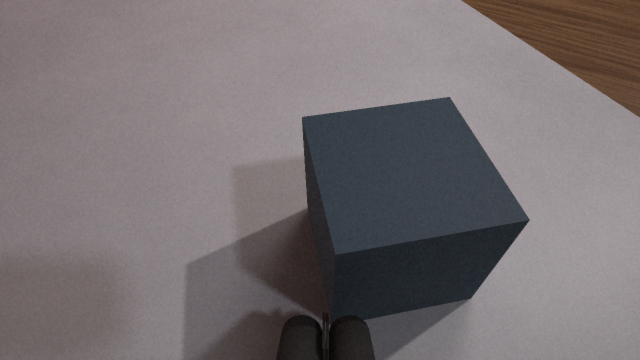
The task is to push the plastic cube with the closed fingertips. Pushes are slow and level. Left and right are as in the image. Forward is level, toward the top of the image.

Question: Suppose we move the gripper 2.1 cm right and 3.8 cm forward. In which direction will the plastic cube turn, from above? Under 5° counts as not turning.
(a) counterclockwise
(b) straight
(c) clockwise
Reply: c

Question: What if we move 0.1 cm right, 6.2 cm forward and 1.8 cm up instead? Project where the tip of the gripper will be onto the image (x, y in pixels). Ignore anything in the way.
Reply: (328, 135)

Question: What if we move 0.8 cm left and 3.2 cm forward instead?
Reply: (299, 239)

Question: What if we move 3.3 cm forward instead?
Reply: (324, 237)
